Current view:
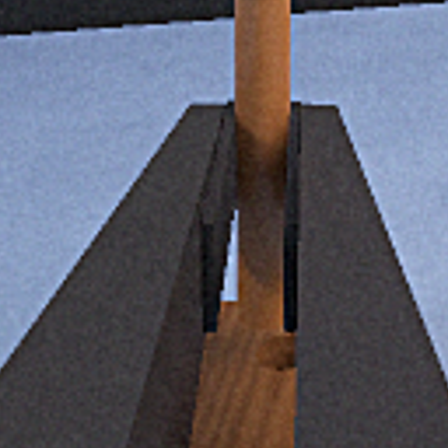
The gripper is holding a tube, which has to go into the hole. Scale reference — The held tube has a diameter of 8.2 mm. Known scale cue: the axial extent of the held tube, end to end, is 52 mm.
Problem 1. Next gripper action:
Swing the tube's top 6° left and 5° away from the camera, pivoting on its lower end. Shift the tube 2.8 mm right. Then slide it straight in.

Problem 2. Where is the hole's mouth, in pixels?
[286, 351]

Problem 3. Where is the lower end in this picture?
[263, 313]

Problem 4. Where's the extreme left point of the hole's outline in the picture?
[255, 356]

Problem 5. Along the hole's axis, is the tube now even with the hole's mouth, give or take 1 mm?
No

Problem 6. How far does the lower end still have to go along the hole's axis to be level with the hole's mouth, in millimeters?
6.7 mm

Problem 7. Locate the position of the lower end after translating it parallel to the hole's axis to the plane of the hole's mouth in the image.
[268, 354]
